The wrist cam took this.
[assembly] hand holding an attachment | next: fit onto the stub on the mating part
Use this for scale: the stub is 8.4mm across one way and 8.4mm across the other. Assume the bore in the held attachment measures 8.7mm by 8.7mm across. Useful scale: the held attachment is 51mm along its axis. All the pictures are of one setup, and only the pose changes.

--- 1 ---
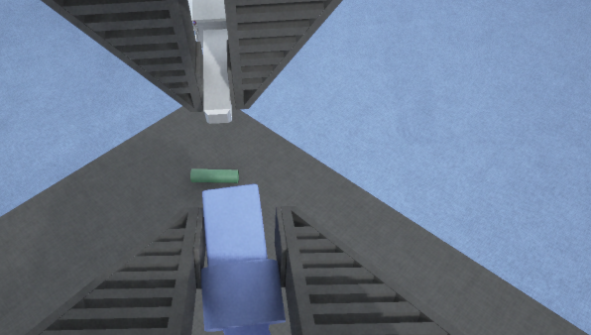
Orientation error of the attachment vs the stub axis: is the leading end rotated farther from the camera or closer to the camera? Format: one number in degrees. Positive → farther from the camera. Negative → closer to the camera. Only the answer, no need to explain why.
2

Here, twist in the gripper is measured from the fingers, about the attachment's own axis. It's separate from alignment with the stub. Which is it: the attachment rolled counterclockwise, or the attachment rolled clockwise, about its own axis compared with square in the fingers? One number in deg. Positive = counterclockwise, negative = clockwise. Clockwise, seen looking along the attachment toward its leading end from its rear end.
5

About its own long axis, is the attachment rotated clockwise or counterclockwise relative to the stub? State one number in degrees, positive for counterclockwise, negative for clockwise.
2

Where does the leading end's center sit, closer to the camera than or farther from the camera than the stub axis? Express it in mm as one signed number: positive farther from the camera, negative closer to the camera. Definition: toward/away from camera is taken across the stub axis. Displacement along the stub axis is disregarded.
-0.6
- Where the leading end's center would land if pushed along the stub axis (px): (229, 117)

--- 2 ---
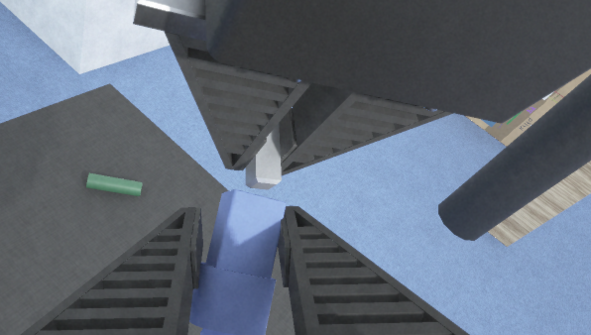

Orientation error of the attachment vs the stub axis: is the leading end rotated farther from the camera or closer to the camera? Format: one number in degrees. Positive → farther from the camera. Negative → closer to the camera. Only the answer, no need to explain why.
-8

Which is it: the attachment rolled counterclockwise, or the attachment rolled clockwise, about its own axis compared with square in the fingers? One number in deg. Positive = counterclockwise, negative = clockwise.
-15

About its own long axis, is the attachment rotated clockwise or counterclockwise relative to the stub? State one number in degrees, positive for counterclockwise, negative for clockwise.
5

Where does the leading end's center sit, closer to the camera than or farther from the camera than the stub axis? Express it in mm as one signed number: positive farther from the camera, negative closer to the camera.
-2.8
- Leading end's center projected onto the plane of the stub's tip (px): (252, 183)

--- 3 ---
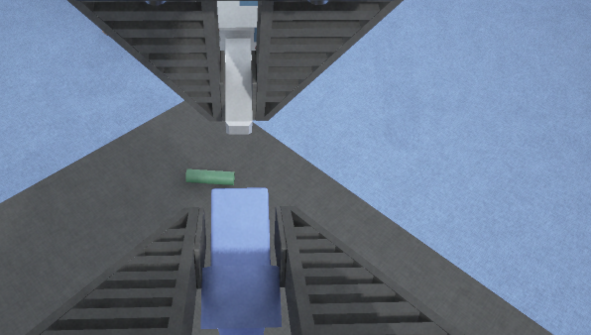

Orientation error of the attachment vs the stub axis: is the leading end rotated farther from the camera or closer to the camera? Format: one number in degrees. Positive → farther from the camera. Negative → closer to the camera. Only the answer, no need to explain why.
0

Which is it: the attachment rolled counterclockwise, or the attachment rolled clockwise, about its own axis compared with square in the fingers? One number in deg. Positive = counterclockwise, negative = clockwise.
0

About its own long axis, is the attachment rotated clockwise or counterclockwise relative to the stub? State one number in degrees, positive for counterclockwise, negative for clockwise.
0

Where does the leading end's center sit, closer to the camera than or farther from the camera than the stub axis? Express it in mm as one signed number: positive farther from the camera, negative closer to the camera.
0.0
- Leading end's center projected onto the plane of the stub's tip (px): (239, 130)

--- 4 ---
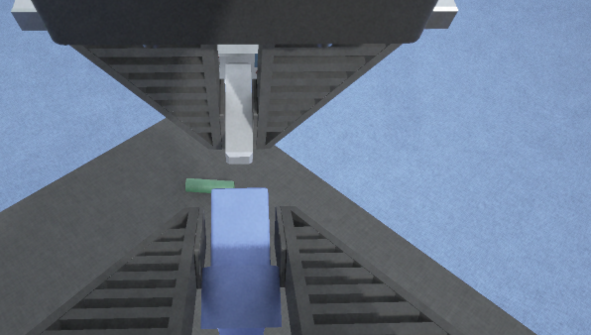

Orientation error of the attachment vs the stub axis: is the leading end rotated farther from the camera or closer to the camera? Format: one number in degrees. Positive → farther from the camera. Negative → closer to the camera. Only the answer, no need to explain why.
0

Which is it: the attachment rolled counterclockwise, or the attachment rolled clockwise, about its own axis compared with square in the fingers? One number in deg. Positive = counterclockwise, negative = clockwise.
0

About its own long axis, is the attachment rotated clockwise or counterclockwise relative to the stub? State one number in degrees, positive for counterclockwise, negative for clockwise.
0

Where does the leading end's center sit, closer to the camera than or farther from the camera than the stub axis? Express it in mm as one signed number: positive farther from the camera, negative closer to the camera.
0.0
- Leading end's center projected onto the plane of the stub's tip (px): (239, 160)

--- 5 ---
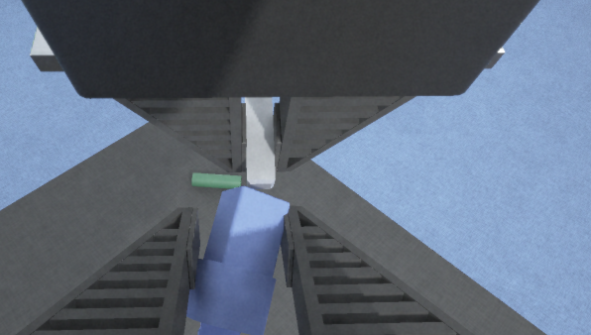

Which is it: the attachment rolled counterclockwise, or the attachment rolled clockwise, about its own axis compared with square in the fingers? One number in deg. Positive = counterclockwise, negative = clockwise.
-26

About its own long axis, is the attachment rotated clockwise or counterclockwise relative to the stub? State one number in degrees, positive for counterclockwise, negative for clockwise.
-26

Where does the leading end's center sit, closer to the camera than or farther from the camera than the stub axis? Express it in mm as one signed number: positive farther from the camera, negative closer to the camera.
0.2
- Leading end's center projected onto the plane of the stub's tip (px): (255, 186)

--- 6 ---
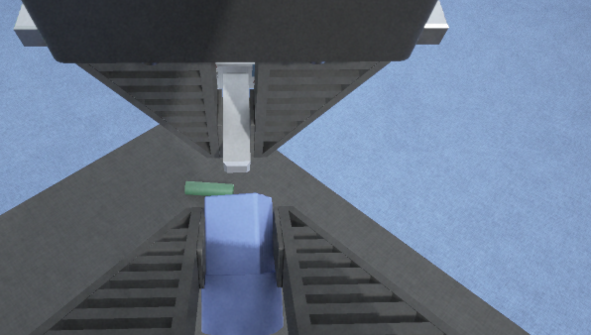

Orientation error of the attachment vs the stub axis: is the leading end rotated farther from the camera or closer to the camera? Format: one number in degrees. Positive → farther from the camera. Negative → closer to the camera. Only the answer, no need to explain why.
-10

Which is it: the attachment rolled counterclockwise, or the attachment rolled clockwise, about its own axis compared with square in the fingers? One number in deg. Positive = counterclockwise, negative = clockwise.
20

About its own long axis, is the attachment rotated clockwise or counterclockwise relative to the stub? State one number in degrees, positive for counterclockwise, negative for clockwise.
20

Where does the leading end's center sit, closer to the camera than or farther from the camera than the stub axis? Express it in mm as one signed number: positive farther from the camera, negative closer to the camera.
-4.6
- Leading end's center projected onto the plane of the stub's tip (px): (238, 164)
